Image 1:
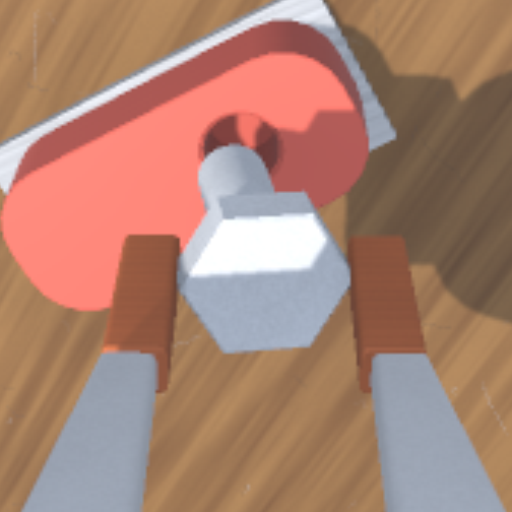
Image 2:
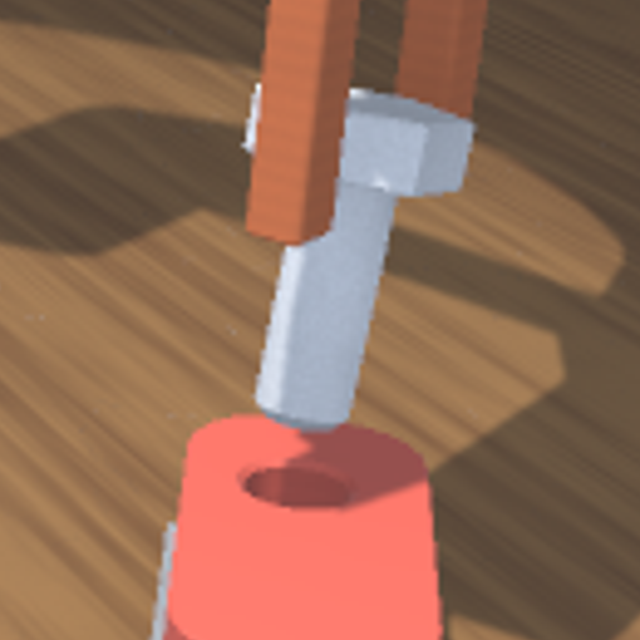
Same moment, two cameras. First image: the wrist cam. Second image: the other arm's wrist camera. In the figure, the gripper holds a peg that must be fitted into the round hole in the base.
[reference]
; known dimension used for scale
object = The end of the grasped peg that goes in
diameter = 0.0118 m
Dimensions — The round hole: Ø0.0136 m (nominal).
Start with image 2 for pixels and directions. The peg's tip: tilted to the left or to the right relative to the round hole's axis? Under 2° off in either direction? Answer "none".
left
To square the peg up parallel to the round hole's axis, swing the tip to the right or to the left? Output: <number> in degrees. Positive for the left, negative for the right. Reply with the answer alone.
-5
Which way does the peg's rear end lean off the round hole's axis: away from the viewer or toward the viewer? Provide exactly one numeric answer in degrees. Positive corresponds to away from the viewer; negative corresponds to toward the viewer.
+8
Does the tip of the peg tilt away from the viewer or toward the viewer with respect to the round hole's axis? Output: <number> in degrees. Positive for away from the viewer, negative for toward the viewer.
-8
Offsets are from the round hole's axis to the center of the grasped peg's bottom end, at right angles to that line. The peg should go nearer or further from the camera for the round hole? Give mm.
Further, 1.4 mm.
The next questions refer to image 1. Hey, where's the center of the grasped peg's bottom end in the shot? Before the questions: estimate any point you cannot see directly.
(230, 172)
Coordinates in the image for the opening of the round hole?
(241, 151)
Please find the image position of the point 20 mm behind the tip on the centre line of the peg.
(248, 226)
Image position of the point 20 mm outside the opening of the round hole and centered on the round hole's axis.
(239, 201)
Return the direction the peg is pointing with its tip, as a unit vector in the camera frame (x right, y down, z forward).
[-0.19, -0.43, 0.88]
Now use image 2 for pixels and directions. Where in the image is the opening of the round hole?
(297, 483)
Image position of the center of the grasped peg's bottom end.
(299, 420)
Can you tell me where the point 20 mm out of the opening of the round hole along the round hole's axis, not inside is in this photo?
(316, 332)
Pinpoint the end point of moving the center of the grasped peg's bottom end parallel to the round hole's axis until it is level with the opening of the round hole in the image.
(290, 487)
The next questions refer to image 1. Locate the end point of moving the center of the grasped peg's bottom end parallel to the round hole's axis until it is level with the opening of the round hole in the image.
(231, 151)
